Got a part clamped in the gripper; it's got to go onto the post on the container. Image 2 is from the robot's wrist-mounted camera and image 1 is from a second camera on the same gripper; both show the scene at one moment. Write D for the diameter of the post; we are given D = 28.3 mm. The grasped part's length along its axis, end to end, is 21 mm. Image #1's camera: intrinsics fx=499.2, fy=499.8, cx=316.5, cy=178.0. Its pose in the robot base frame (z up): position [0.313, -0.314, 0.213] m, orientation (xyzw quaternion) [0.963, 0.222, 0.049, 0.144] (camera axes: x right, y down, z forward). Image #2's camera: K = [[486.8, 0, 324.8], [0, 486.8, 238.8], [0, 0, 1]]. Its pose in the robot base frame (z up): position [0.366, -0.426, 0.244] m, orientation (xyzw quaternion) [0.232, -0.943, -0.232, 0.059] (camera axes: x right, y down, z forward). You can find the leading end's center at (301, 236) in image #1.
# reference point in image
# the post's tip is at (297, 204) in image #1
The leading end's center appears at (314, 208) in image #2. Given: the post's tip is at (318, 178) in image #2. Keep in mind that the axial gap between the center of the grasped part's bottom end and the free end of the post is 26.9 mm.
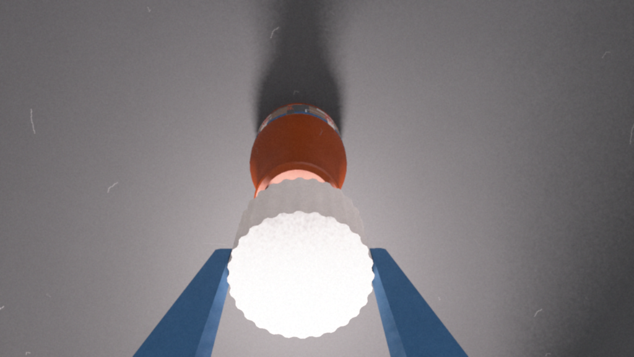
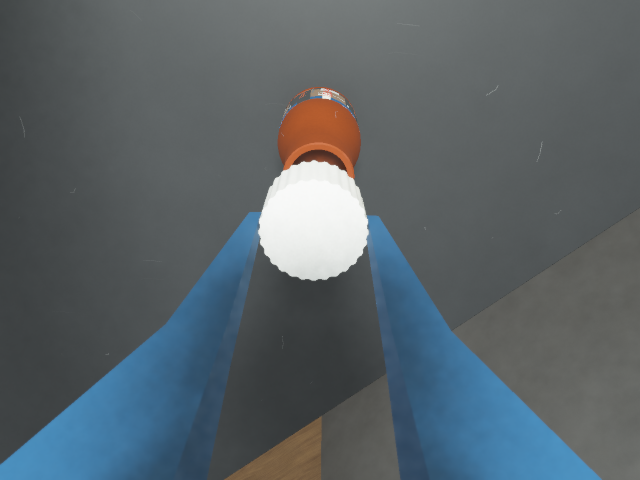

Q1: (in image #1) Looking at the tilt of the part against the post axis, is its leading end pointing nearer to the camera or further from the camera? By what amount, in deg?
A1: nearer, 3.5°
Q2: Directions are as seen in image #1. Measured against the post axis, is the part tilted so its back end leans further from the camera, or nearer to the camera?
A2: further
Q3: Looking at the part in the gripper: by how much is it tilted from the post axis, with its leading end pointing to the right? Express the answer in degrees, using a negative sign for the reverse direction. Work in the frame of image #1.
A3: 0.2
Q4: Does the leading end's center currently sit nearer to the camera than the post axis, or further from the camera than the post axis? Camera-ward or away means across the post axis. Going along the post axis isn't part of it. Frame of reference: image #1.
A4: nearer
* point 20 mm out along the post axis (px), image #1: (297, 229)
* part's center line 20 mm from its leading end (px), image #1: (300, 276)
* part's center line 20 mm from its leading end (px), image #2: (313, 231)
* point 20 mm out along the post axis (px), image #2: (317, 197)
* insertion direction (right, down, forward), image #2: [0.00, -0.47, 0.89]
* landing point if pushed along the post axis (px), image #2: (315, 180)
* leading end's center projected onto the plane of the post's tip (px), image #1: (301, 201)
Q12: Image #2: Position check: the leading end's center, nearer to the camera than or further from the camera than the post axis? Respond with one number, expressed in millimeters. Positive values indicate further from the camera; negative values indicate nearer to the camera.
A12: 1.1
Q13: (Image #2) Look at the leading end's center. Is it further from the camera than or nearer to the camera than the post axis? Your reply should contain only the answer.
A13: further
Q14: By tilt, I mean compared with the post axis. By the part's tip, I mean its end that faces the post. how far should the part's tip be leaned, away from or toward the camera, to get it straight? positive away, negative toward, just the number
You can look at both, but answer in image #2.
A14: -3.5°
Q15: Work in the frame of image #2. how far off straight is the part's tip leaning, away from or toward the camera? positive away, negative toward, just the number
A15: +3.5°
